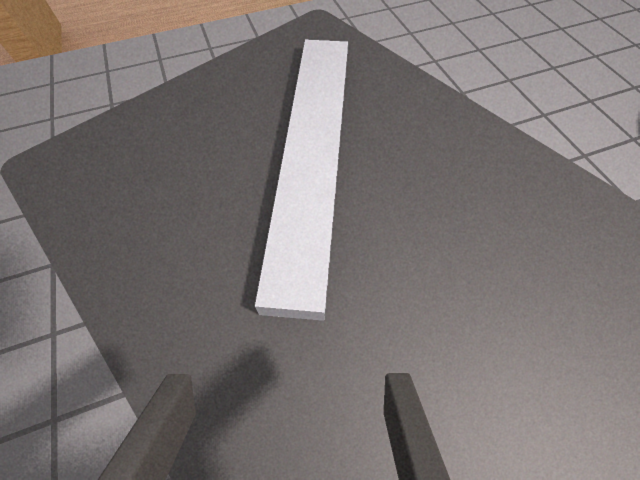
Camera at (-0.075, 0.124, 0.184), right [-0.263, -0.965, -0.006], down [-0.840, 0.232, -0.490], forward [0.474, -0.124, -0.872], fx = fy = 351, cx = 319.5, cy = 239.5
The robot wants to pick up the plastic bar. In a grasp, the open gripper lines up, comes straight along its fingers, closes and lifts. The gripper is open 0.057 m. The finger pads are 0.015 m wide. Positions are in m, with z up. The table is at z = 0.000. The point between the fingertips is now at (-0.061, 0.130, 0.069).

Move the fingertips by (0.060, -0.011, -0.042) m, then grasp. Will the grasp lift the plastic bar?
No

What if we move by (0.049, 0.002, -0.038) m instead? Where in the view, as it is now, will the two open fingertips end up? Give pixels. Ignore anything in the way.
(206, 292) and (329, 291)

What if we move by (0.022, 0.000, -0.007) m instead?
(195, 327) and (358, 326)
